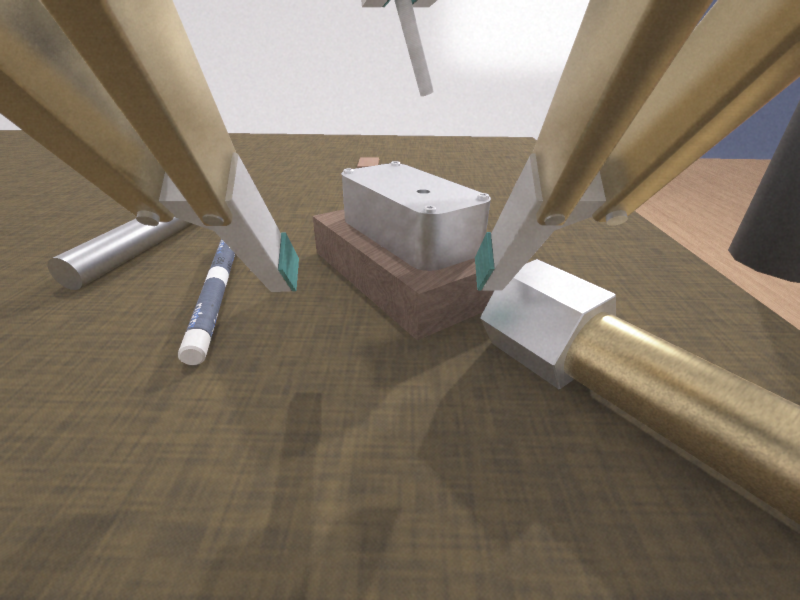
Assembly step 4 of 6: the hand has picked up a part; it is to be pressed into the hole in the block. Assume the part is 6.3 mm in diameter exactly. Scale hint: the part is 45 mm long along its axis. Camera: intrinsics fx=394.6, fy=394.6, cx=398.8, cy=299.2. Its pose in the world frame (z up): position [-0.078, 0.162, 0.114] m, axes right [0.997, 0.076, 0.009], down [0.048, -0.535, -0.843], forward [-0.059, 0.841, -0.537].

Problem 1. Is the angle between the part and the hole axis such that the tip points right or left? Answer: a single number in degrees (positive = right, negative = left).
+18.5
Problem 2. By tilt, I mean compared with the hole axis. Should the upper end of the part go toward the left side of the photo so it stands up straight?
No
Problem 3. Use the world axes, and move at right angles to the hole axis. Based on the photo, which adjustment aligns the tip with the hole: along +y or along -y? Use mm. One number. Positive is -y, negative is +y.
+0.6
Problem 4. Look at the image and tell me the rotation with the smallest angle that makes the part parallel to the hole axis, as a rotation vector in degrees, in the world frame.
[-8, 18, 0]
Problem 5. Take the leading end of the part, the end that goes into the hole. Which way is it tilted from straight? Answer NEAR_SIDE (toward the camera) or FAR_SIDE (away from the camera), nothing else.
FAR_SIDE
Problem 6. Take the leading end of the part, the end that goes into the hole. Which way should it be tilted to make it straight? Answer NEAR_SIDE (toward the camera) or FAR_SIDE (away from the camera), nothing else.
NEAR_SIDE
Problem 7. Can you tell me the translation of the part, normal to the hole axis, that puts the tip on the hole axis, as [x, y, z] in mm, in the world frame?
[0.2, -0.6, 0.0]
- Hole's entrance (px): (423, 191)
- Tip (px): (427, 93)
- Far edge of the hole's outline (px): (423, 189)
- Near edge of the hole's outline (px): (423, 193)
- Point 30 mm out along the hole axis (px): (426, 127)
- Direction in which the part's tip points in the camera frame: [0.32, 0.74, 0.60]
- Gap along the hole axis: 43.7 mm
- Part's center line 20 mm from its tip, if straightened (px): (429, 39)
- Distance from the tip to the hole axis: 0.6 mm
